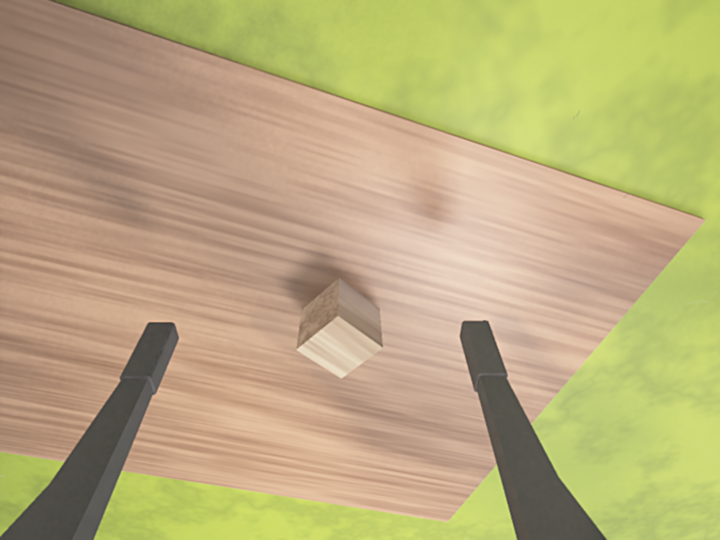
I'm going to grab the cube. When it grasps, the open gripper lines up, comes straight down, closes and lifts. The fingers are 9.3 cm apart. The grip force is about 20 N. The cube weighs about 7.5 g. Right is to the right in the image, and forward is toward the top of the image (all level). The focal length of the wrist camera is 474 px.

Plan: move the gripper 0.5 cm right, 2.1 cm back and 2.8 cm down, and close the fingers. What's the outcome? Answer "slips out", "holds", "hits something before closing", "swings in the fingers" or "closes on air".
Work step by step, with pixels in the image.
Open fingertips: [222, 322] and [453, 321]
Their height above the table: 0.9 cm
Way in: clear.
The fingers overlap it by 1.5 cm from their tips.
Width at the pads: 3.2 cm
Once gripped, the pads press on it head-on.
Weight: about 7.5 g
Center of mass: [340, 328], 0.1 cm horizontally from the middle of where it's gripped
The pads can hold that.
Answer: holds

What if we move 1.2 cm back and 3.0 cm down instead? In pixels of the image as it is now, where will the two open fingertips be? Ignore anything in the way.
[206, 302] and [442, 301]

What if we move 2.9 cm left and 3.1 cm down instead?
[125, 276] and [370, 275]

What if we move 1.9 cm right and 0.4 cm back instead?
[238, 339] and [514, 337]

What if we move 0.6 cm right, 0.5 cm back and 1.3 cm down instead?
[208, 314] and [468, 312]

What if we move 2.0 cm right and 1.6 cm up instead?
[229, 366] and [536, 363]

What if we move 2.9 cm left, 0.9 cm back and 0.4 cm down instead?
[102, 343] and [371, 341]

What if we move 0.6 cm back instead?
[181, 344] and [457, 342]

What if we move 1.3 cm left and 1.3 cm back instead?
[148, 358] and [418, 356]
